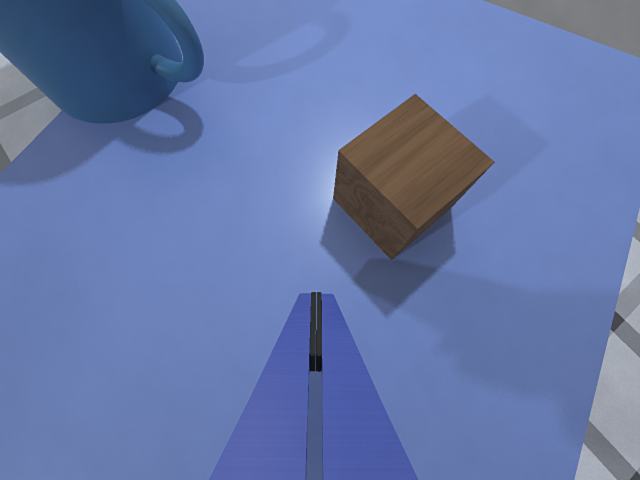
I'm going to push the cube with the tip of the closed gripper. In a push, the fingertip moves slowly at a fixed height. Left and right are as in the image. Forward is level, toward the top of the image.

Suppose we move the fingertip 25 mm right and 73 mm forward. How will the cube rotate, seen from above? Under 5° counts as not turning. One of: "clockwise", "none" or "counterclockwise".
clockwise

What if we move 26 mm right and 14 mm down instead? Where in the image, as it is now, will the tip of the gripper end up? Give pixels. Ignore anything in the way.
(371, 303)
